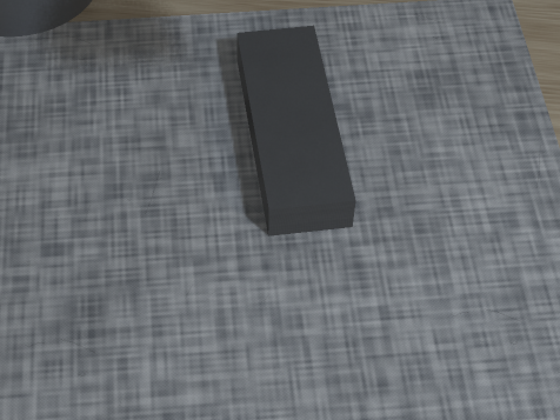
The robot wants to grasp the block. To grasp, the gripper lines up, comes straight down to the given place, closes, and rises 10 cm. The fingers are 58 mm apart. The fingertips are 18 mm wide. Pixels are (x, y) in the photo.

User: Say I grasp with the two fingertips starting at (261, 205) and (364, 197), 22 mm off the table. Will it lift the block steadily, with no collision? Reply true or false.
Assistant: true
